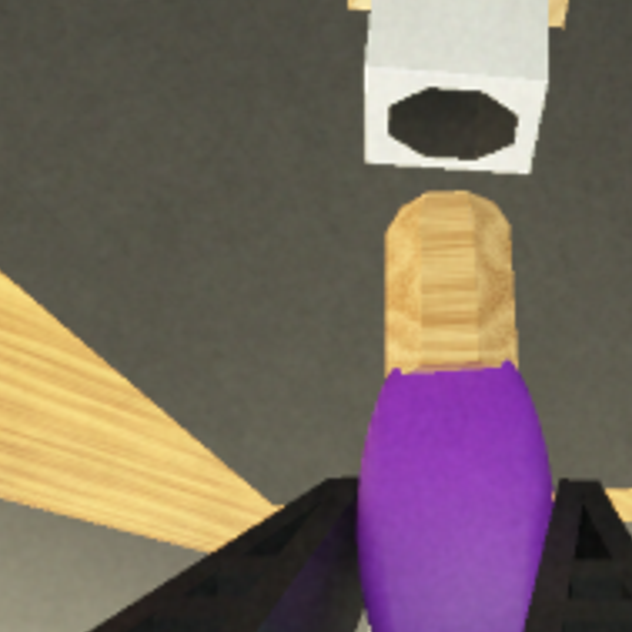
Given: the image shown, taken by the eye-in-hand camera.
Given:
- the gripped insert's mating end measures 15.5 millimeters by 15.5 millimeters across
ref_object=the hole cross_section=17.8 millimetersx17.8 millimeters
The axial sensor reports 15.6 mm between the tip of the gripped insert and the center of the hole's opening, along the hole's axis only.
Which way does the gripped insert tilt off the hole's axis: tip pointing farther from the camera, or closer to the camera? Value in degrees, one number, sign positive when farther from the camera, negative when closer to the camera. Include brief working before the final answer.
If it were straight, the gripped insert would be seen about 61° from end-on
It's seen about 61° from end-on
Its rear end leans 61 - 61 = 0°
Answer: 0
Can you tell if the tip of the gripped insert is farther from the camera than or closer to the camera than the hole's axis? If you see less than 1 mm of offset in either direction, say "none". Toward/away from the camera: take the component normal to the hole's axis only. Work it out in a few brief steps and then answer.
Tip at x=449, y=214, hole at x=452, y=125
Gap along the axis ≈ 15.6 mm
Pushed straight in, it lands at x=455, y=114
Its miss has a component of 11.0 px closer to the camera
Scale that way ≈ 3.99 px/mm
Offset = 11.0 / 3.99 = 2.8 mm
Answer: Closer
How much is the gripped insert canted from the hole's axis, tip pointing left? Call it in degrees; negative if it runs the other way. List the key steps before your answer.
Tip at x=449, y=214
50 mm back along its center line: x=460, y=610
If it were straight, that would be at x=427, y=611
The difference has a component of 33.4 px right
At about 9.18 px/mm, that's 33.4 / 9.18 = 3.6 mm
Its rear end leans asin(3.6 / 50) = 4° that way, so its tip points left
Answer: 4
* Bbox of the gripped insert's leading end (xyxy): [402, 191, 495, 236]
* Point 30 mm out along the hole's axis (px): x=441, y=323
